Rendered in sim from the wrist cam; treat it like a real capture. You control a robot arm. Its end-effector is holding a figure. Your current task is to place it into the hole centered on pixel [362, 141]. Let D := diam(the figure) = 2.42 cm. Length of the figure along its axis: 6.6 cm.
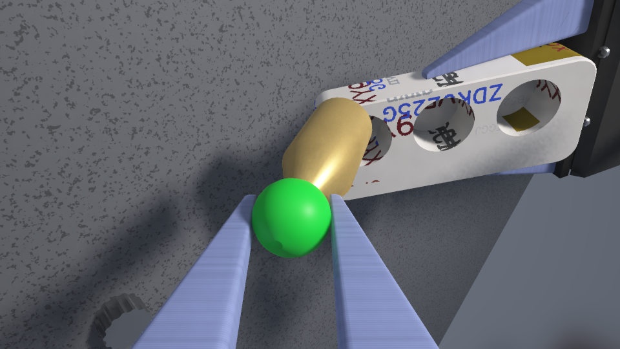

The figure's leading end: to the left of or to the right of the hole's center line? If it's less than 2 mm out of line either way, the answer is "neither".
Left
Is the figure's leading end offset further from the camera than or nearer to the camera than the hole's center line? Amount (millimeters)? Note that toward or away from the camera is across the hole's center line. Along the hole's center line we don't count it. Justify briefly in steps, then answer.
Leading end at (341, 126), hole at (362, 141)
Gap along the axis ≈ 9.4 mm
Pushed straight in, it lands at (339, 114)
Its miss has a component of 32.2 px nearer to the camera
Scale that way ≈ 2.05 px/mm
Offset = 32.2 / 2.05 = 15.7 mm
Answer: 15.7 mm nearer
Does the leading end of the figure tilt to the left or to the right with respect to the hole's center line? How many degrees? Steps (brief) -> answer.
Leading end at (341, 126)
50 mm back along its center line: (298, 205)
If it were straight, that would be at (361, 212)
The difference has a component of 58.6 px to the left
At about 3.51 px/mm, that's 58.6 / 3.51 = 16.7 mm
Its tail end leans asin(16.7 / 50) = 20° that way, so its leading end points to the right
Answer: 20° right
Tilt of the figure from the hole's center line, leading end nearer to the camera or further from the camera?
Further
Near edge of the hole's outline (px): (355, 116)
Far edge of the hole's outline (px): (367, 165)
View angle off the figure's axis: 31°
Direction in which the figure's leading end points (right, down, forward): [0.31, -0.55, 0.77]
